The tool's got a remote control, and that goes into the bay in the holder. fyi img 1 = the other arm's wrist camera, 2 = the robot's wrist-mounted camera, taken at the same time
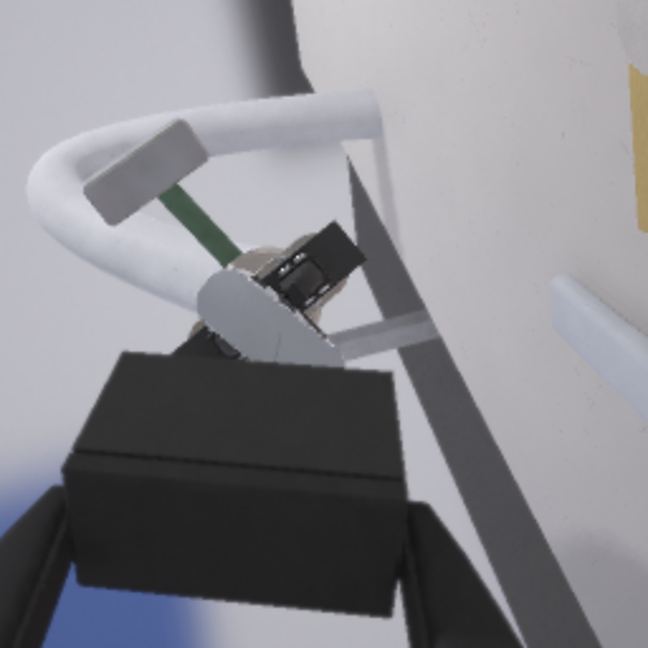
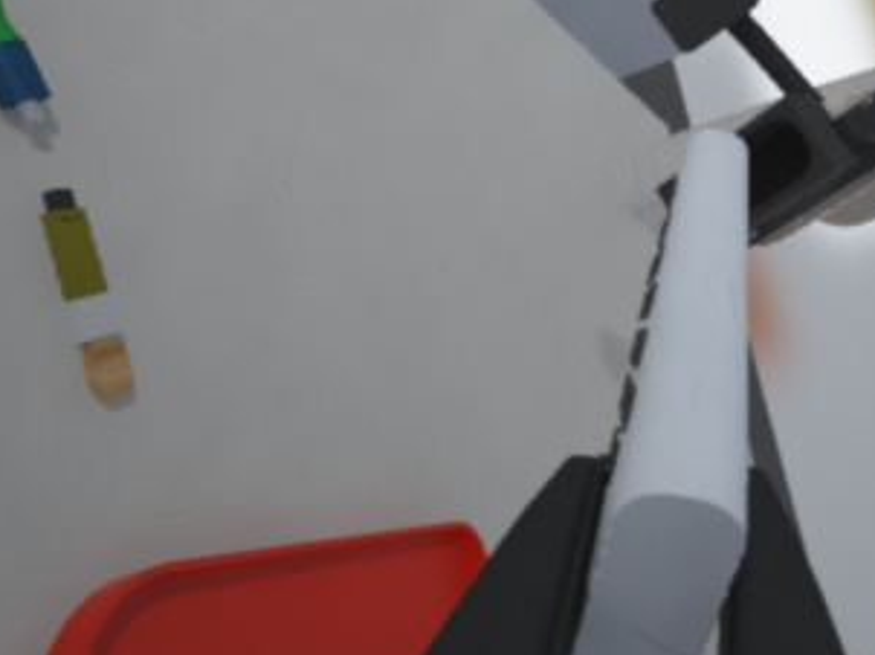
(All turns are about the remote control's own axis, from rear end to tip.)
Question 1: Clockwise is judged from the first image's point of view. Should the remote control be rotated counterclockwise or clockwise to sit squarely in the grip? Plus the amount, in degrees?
clockwise, 12.5°
